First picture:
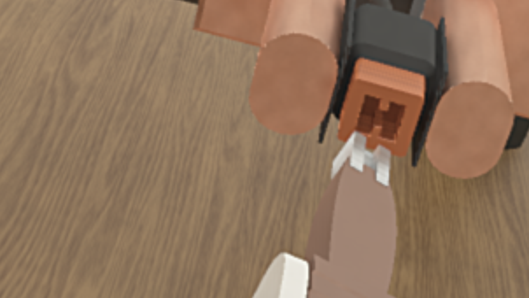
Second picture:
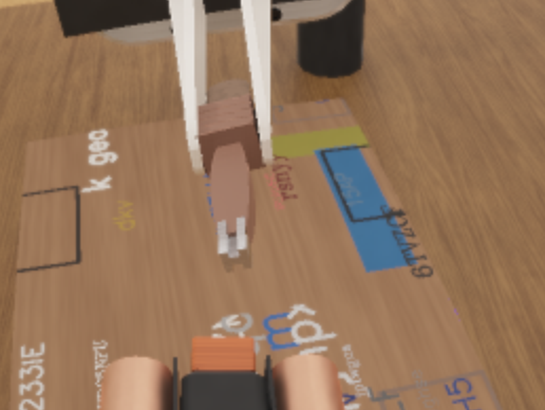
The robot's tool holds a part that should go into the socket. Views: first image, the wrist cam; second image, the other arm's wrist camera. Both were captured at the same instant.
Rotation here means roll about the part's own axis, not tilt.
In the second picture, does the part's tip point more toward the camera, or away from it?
Toward
